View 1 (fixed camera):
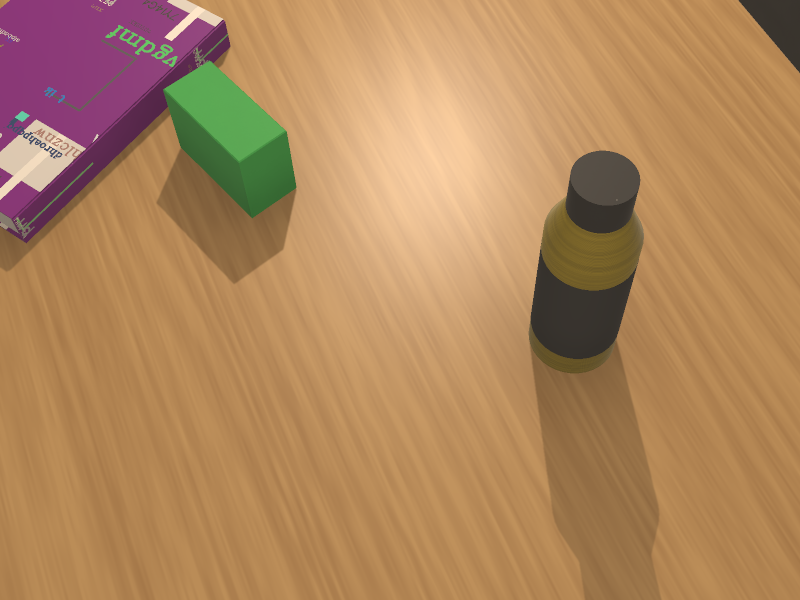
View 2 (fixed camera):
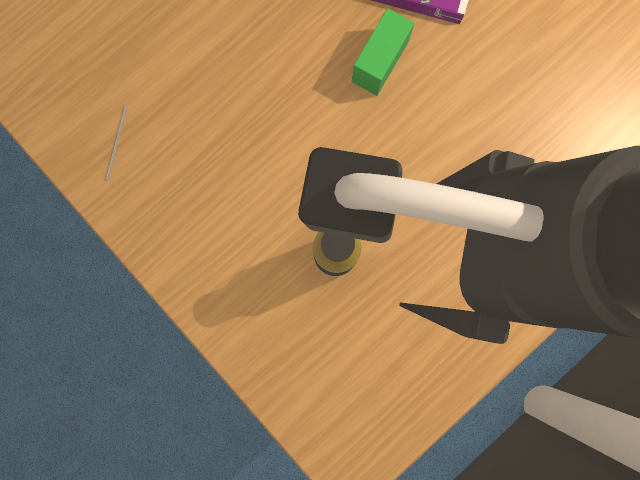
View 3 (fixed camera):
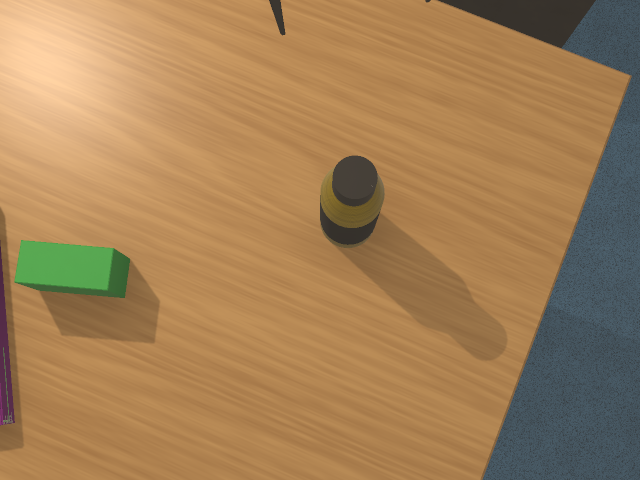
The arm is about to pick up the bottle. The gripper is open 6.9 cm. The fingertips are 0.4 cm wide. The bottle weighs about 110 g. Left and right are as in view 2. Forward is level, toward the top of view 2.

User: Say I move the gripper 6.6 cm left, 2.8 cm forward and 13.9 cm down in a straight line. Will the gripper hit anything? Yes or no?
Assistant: No
